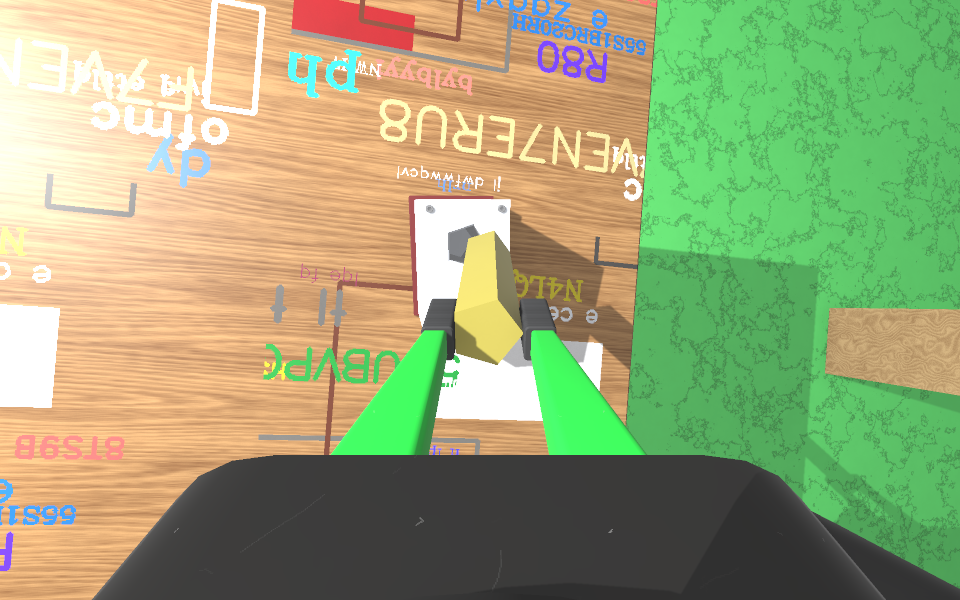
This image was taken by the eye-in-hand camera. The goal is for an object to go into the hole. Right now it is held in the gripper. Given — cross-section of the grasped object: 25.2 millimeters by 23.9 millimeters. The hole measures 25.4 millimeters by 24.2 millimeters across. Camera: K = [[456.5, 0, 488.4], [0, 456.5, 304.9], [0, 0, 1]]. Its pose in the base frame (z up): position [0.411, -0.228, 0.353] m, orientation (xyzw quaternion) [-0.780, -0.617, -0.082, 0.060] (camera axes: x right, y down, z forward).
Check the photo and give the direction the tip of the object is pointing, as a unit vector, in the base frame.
[-0.30, 0.26, -0.92]

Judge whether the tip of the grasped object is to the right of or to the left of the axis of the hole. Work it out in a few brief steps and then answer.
Tip at (487, 251), hole at (467, 246)
Gap along the axis ≈ 16.0 mm
Pushed straight in, it lands at (481, 249)
Its miss has a component of 14.2 px to the right
Scale that way ≈ 1.61 px/mm
Offset = 14.2 / 1.61 = 8.8 mm
Answer: right

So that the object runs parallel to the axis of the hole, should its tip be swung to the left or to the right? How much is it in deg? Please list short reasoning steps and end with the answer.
Tip at (487, 251)
50 mm back along its center line: (486, 278)
If it were straight, that would be at (508, 262)
The difference has a component of 20.9 px to the left
At about 2.05 px/mm, that's 20.9 / 2.05 = 10.2 mm
Its rear end leans asin(10.2 / 50) = 12° that way, so its tip points to the right
Answer: 12° left

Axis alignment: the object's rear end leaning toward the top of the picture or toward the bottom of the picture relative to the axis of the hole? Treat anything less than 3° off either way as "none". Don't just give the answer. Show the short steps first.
Tip at (487, 251)
50 mm back along its center line: (486, 278)
If it were straight, that would be at (508, 262)
The difference has a component of 15.6 px toward the bottom of the picture
At about 2.09 px/mm, that's 15.6 / 2.09 = 7.5 mm
Its rear end leans asin(7.5 / 50) = 9° that way, so its tip points toward the top of the picture
Answer: down

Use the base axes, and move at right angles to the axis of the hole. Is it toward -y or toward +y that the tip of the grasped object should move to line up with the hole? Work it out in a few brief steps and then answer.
Move to the right ≈ -8.8 mm, along [0.19, 0.98, 0.00]
Move toward the bottom of the picture ≈ -1.7 mm, along [0.96, -0.18, -0.21]
y: -8.8 × 0.98 + -1.7 × -0.18 = -8.3 mm
Answer: -y

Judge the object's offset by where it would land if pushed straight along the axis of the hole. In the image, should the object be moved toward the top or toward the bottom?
Top

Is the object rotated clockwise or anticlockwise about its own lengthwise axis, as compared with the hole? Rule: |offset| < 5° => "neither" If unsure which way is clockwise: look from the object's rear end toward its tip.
neither

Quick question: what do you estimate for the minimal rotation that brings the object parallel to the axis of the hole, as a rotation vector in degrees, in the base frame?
[-13, -6, 2]

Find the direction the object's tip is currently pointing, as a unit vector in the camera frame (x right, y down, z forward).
[0.00, -0.36, 0.93]

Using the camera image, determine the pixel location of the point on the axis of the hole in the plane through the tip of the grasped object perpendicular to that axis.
(472, 249)
